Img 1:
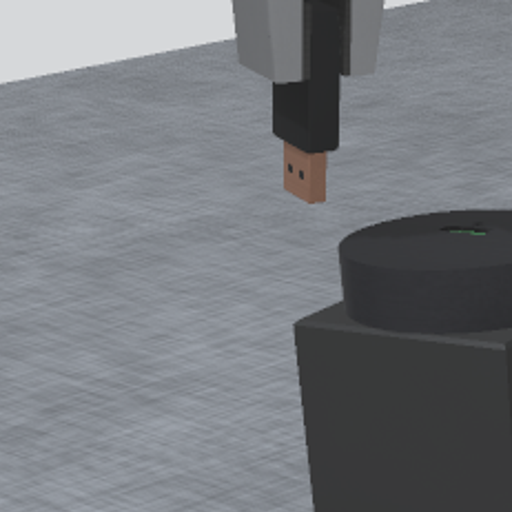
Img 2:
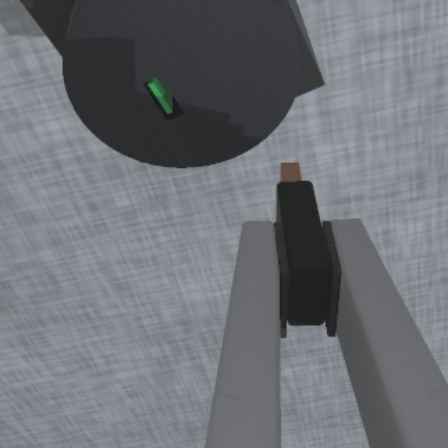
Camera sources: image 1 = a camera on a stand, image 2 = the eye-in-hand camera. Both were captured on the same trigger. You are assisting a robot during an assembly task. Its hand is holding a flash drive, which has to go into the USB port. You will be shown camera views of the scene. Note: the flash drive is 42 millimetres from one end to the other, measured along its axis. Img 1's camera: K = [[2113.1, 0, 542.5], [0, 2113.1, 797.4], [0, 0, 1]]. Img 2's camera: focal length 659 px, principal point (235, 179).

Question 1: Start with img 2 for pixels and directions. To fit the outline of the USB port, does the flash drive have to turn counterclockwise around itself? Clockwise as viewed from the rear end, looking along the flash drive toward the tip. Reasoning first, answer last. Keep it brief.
Across its tip, its midline runs from (280, 182) to (297, 182)
Matched to the USB port, that would run from (280, 185) to (297, 179)
So it's rolled about 24° clockwise
Answer: Yes
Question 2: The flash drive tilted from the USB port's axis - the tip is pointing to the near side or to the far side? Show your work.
If it were straight, the flash drive would be seen about 42° from end-on
It's seen about 34° from end-on
Its rear end leans 42 - 34 = 8° to the near side, so its tip points to the far side
Answer: Far side
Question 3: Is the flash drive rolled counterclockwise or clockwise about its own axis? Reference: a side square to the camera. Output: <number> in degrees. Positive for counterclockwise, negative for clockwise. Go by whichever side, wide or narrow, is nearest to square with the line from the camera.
-9
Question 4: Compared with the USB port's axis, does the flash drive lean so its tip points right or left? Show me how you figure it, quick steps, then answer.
Tip at (289, 182)
30 mm back along its center line: (301, 259)
If it were straight, that would be at (308, 272)
The difference has a component of 6.9 px left
At about 4.65 px/mm, that's 6.9 / 4.65 = 1.5 mm
Its rear end leans asin(1.5 / 30) = 3° that way, so its tip points right
Answer: Right
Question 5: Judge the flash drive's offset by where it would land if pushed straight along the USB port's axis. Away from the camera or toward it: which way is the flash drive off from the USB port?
away
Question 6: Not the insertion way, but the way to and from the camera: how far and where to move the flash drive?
22.7 mm closer to the camera
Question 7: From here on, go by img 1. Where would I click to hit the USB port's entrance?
(465, 229)
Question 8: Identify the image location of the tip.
(304, 195)
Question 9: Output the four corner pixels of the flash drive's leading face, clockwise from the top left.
(282, 189), (299, 186), (326, 202), (308, 204)
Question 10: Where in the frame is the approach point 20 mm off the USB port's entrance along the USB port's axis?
(459, 140)
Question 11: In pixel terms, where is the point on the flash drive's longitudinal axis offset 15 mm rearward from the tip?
(305, 129)
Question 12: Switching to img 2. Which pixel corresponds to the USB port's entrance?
(163, 98)
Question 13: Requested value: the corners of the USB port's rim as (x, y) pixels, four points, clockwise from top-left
(142, 83), (160, 75), (184, 113), (167, 121)
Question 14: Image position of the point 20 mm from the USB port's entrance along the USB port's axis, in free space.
(163, 150)
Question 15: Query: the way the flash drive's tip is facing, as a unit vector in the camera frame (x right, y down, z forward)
[-0.02, -0.54, 0.84]
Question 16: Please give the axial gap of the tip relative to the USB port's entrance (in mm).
9.8
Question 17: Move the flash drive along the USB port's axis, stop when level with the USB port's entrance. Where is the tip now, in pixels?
(283, 158)
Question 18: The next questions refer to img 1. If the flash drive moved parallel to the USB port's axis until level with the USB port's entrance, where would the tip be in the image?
(308, 238)
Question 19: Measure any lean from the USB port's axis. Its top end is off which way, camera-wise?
Toward the camera.
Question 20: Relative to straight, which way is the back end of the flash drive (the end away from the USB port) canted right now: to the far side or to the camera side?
Camera side
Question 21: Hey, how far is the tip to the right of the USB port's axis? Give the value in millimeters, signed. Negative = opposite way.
-36.0
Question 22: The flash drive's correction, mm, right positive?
36.0 mm
